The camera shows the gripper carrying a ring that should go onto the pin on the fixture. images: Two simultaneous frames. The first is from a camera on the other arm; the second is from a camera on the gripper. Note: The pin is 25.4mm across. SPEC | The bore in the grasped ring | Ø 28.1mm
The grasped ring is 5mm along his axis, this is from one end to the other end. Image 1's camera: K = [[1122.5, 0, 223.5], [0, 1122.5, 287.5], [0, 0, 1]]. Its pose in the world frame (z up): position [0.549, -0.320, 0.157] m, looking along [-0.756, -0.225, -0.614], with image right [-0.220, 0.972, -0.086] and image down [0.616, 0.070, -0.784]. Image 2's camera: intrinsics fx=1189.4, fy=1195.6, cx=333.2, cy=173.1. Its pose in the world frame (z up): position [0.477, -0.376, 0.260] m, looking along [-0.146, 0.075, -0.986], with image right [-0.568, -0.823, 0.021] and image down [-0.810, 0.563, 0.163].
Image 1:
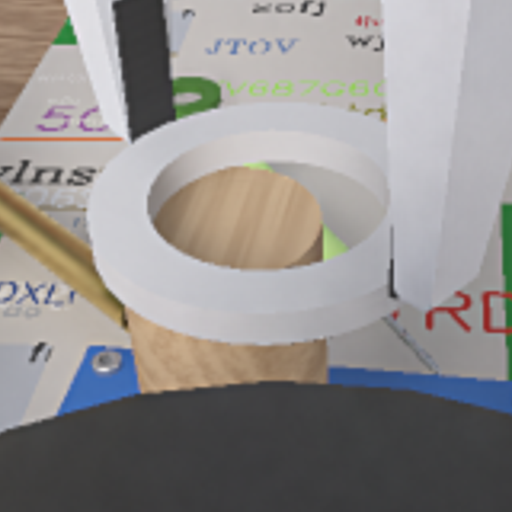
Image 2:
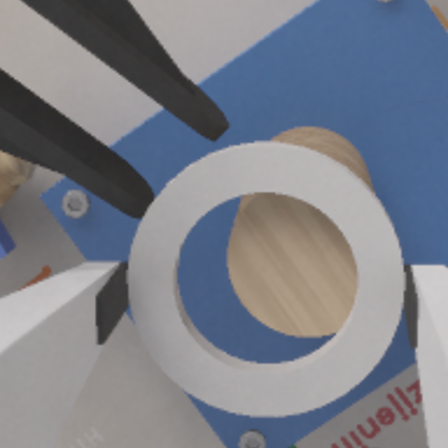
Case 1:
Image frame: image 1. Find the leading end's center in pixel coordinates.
[269, 226]
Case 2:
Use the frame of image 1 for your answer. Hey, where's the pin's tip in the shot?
[216, 222]
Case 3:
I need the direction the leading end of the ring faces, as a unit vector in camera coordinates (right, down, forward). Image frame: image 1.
[0.06, 0.77, 0.63]
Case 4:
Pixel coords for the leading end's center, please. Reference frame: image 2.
[267, 276]
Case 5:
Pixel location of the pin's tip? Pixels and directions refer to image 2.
[309, 258]
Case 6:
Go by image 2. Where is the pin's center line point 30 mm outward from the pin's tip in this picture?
[309, 311]
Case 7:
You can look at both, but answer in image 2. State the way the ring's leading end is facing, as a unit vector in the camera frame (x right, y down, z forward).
[0.01, -0.16, 0.99]
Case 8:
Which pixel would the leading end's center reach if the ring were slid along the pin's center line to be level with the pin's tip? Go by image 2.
[268, 275]
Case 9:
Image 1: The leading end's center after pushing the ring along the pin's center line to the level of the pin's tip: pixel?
[269, 232]
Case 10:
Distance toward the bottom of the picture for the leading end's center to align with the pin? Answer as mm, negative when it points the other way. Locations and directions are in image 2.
-2.7
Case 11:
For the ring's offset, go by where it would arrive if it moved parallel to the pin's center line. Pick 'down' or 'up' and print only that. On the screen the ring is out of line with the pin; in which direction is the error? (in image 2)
down
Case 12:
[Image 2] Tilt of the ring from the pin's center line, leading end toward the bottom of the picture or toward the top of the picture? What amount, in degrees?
0°
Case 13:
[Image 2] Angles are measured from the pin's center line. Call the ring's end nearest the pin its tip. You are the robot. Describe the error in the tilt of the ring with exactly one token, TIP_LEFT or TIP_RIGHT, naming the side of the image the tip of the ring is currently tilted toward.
TIP_RIGHT
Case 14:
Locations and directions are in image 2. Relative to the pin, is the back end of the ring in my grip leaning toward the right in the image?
No
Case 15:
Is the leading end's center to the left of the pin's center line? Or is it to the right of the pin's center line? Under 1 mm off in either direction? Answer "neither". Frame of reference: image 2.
left
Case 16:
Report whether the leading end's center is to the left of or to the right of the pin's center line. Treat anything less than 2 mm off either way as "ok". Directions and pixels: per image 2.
left
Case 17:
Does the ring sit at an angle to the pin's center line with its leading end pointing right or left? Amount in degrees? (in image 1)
left, 1°
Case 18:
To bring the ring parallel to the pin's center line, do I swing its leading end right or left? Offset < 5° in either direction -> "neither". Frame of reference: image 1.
neither
